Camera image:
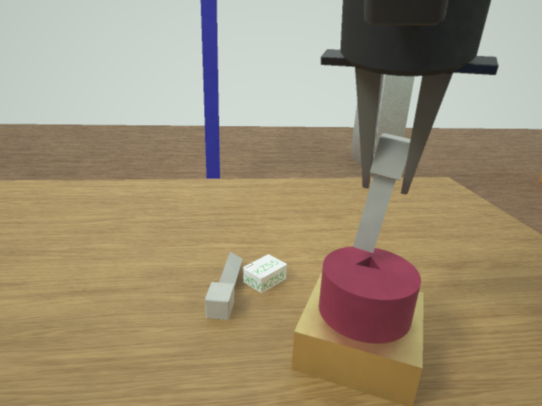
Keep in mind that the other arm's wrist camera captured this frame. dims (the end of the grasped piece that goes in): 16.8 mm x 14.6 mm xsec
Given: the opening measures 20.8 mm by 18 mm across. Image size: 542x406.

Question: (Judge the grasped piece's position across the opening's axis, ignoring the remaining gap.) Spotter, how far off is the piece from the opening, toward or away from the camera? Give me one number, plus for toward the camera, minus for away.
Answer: -5.9 mm

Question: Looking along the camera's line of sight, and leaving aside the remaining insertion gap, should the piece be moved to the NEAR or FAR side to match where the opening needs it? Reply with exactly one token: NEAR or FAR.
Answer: NEAR

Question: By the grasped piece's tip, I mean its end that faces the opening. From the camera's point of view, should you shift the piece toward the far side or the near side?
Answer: The near side

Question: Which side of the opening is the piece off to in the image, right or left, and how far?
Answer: Left, 6.1 mm

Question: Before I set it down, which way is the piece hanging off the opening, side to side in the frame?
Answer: Left

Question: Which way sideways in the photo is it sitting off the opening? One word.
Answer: left

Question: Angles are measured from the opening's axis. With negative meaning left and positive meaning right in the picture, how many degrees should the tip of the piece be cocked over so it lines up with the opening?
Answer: 7°

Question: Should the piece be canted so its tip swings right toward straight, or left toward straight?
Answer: Right

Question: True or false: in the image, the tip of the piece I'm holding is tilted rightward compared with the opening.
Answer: False

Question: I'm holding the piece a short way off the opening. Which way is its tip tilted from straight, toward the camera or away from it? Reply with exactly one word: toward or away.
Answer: toward

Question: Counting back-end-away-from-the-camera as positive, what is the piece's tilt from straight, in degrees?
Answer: 5 degrees

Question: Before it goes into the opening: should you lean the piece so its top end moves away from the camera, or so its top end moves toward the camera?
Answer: toward
